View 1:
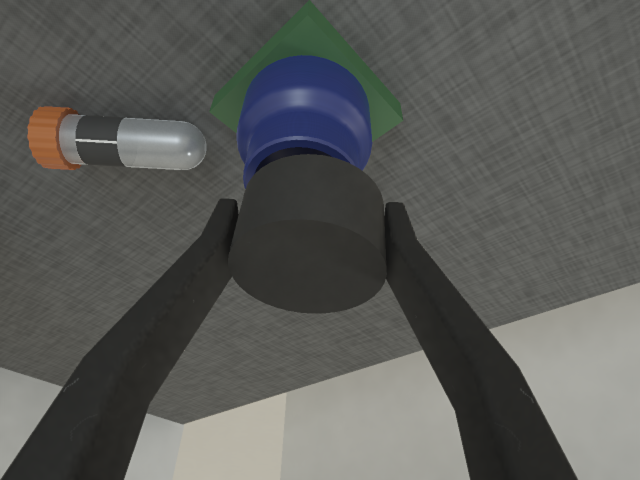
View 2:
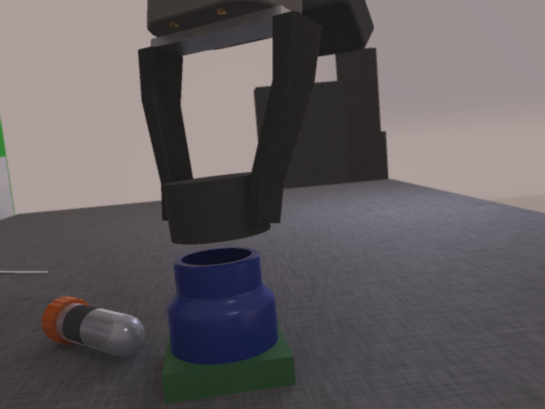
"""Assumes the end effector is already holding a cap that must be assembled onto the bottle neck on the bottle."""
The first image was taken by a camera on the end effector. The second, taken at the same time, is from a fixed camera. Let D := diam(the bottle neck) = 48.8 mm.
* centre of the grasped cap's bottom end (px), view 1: [313, 209]
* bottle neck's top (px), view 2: [216, 256]
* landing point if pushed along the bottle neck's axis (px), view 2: [223, 256]
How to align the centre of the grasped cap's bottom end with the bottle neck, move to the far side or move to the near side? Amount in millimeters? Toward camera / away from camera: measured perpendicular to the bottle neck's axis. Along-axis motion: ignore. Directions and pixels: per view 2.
far side, 3.9 mm
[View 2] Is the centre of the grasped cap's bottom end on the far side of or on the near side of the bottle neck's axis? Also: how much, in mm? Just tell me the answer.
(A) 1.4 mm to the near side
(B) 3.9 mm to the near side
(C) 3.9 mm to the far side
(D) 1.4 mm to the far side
B
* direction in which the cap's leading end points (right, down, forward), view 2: [0.12, 0.99, 0.11]
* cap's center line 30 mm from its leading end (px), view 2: [214, 180]
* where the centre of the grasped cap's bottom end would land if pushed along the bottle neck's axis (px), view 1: [314, 186]
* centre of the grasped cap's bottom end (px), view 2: [221, 233]
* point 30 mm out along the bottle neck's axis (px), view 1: [297, 240]
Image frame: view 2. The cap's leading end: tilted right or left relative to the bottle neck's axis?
right
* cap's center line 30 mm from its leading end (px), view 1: [307, 270]
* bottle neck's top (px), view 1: [301, 185]
